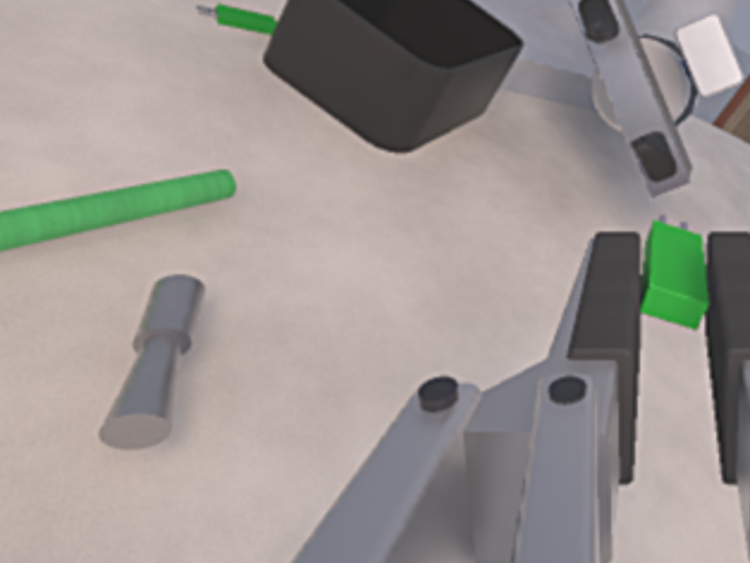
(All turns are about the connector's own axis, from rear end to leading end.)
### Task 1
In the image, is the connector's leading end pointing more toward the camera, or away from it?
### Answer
Away
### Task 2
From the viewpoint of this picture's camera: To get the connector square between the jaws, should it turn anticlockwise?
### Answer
Yes
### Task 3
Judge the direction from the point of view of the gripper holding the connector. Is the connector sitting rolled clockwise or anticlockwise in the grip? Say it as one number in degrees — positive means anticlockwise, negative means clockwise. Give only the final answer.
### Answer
-19
